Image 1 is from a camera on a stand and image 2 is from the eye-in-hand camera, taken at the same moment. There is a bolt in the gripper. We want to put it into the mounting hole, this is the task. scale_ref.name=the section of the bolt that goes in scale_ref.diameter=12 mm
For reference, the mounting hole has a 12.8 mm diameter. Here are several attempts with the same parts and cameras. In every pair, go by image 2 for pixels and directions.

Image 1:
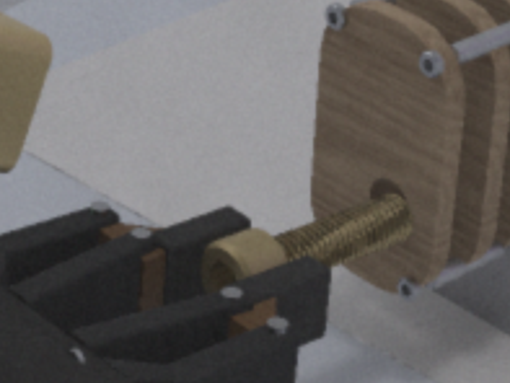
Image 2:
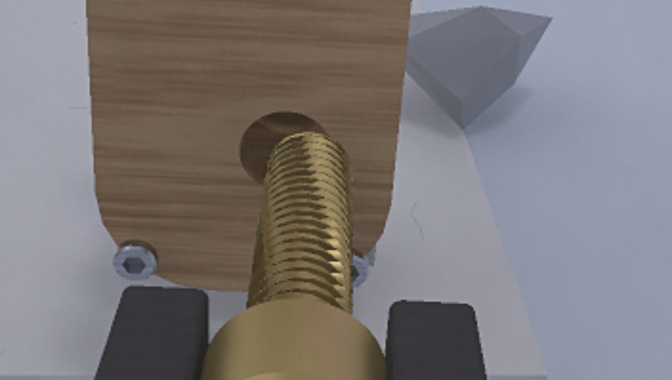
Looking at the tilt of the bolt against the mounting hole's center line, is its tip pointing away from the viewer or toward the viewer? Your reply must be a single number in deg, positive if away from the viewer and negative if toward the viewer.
2
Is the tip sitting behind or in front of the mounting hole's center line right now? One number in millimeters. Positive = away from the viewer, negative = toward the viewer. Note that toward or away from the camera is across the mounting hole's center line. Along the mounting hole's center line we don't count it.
2.1
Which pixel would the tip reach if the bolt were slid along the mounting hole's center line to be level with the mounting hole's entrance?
[309, 165]
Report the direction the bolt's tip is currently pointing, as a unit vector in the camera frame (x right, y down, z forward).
[0.00, -0.41, 0.91]

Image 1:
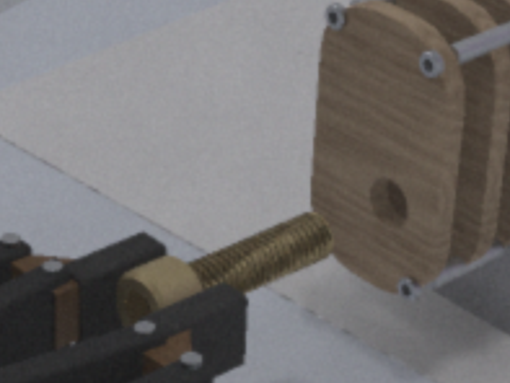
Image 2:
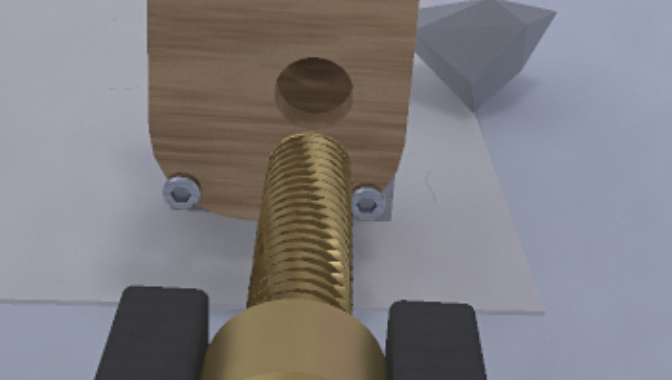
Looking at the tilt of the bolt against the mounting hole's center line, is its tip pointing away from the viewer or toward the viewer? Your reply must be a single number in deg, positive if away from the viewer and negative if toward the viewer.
0
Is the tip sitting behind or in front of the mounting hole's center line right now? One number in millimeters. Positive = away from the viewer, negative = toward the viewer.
0.0
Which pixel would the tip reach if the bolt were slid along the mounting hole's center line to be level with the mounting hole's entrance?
[314, 94]
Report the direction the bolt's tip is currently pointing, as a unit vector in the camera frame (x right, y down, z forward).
[0.00, -0.41, 0.91]
